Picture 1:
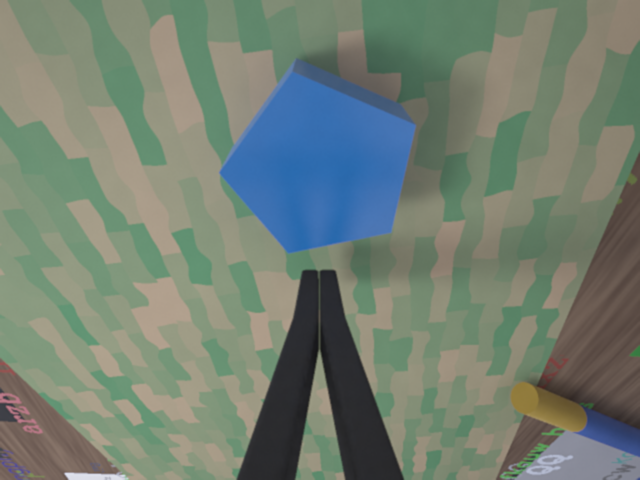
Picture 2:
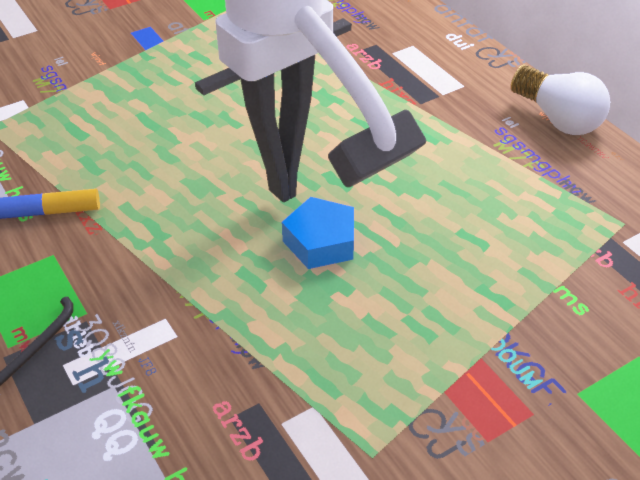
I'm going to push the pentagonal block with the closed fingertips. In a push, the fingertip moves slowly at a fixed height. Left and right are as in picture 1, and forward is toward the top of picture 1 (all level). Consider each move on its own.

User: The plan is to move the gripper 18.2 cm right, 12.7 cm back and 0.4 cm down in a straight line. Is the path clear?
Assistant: No.

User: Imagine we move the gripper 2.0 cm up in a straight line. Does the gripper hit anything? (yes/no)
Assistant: no

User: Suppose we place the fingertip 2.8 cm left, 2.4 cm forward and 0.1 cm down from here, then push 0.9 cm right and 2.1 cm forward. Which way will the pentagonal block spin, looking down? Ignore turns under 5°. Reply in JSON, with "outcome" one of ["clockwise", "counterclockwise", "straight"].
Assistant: {"outcome": "clockwise"}
